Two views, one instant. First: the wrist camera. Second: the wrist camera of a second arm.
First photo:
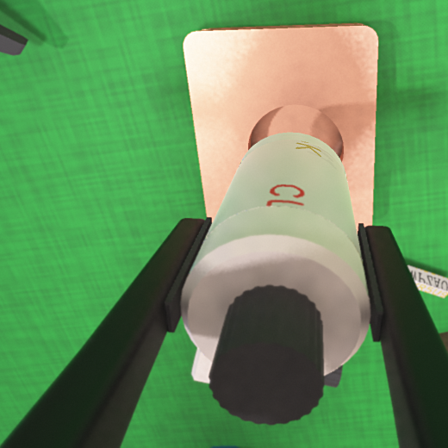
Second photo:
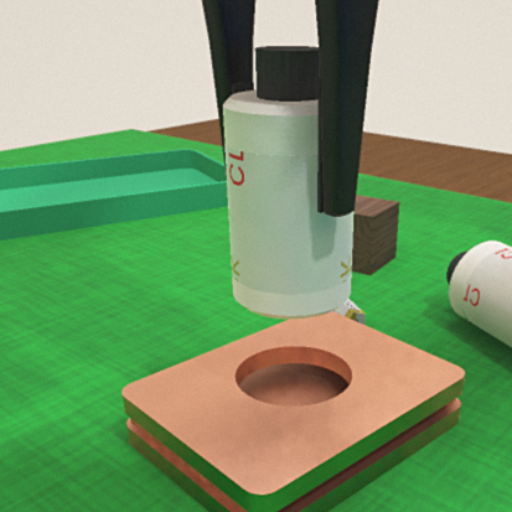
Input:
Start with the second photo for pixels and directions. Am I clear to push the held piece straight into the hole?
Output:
Yes. It's lined up and straight, so guide it straight in.
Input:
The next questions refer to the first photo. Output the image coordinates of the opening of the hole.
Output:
(295, 151)
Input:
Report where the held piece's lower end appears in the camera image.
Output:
(291, 181)
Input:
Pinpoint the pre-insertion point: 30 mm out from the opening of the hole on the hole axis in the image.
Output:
(291, 185)
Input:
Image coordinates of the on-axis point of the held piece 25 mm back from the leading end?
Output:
(286, 223)
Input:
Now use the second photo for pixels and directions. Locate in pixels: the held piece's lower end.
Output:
(292, 296)
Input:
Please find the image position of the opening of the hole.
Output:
(293, 373)
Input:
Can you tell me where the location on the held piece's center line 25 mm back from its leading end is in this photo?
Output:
(291, 218)
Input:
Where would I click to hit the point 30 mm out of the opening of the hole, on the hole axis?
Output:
(293, 291)
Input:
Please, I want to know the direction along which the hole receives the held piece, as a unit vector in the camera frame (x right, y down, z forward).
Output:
[-0.01, 0.88, 0.47]
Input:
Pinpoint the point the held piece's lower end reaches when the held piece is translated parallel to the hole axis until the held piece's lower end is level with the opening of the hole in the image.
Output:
(292, 374)
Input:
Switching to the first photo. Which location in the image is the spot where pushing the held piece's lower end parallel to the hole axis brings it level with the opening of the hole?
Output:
(295, 150)
